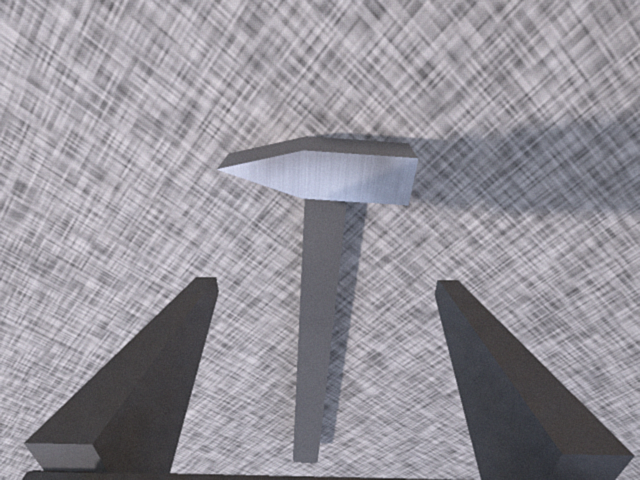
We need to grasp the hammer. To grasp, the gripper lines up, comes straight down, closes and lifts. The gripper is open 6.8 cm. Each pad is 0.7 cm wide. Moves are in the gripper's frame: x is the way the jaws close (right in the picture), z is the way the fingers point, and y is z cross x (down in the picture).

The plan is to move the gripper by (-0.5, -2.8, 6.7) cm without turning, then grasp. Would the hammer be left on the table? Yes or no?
Yes

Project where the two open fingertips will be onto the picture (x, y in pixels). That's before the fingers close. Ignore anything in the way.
(237, 136) and (396, 137)

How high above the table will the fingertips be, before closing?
0.7 cm

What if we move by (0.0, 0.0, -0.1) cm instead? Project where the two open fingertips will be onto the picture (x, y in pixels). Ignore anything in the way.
(216, 285) and (436, 288)

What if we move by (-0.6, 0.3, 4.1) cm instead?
(229, 229) and (394, 231)
